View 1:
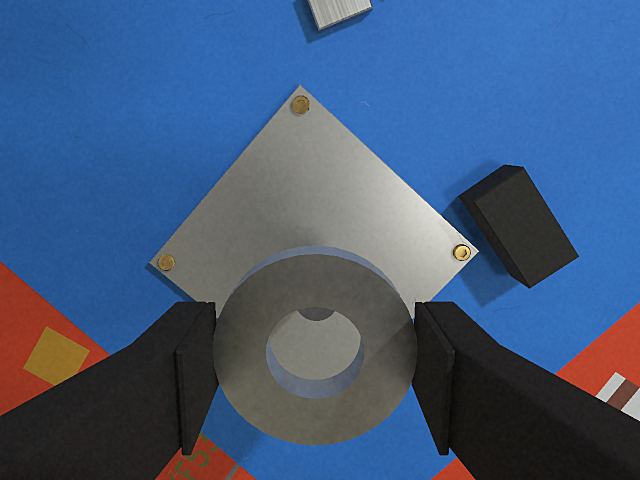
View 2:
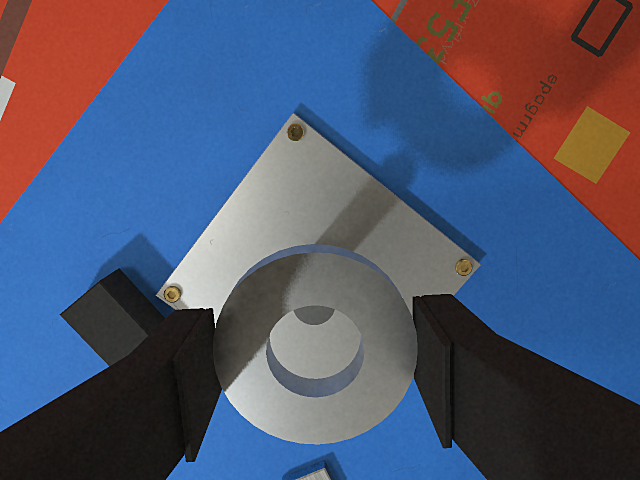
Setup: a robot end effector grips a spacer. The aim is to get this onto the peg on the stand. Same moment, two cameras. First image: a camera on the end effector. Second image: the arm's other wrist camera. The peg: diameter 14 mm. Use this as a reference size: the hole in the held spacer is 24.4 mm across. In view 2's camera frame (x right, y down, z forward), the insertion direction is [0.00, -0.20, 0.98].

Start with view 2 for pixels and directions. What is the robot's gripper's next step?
It's lined up and straight, so push it straight on.
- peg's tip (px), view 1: [316, 300]
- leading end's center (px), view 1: [315, 337]
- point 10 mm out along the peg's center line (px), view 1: [316, 310]
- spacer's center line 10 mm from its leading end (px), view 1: [315, 353]
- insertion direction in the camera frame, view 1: [0.00, -0.20, 0.98]
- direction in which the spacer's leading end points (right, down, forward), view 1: [0.00, -0.21, 0.98]
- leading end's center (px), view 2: [315, 336]
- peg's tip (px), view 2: [314, 304]
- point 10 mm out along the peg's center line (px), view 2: [313, 315]
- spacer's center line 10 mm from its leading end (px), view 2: [315, 352]
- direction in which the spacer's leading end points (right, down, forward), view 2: [0.00, -0.20, 0.98]
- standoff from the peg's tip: 29.1 mm
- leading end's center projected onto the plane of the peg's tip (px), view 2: [315, 302]
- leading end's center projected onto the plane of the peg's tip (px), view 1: [315, 303]
